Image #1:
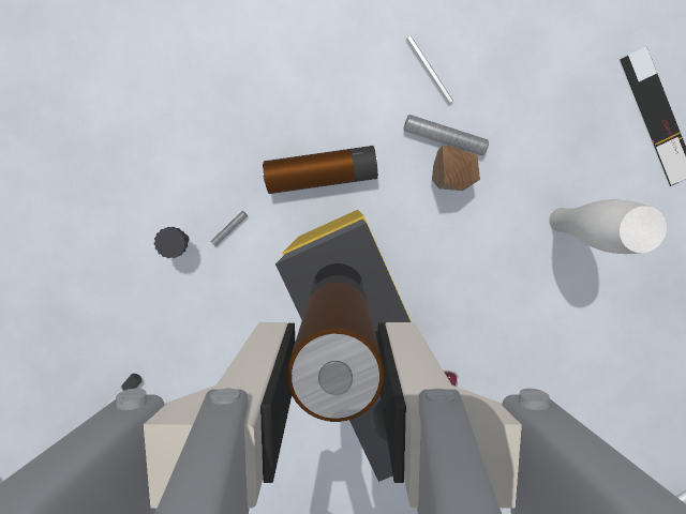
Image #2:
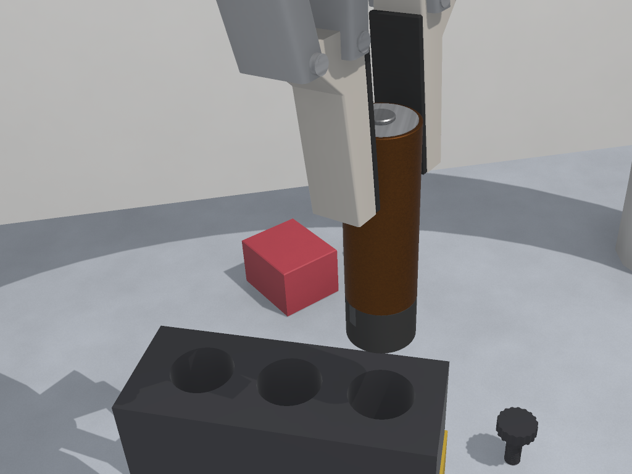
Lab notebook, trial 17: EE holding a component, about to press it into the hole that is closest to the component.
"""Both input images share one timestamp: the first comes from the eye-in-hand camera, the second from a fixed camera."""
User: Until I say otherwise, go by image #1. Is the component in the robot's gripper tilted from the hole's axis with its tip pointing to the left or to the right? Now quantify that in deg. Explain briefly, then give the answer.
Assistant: Tip at x=337, y=304
50 mm back along its center line: x=336, y=347
If it were straight, that would be at x=336, y=347
The difference has a component of 0.1 px to the right
At about 3.92 px/mm, that's 0.1 / 3.92 = 0.0 mm
Its tail end leans asin(0.0 / 50) = 0° that way
So: 0 deg
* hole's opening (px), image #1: x=337, y=289
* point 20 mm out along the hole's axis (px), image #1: x=337, y=300
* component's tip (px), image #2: x=380, y=330
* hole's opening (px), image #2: x=381, y=393
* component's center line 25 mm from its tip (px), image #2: x=380, y=263
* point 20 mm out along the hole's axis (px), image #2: x=381, y=347
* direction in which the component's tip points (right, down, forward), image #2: [0.05, 0.82, 0.57]
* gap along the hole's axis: 27.2 mm
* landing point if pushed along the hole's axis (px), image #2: x=380, y=394
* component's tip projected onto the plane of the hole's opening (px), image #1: x=338, y=289
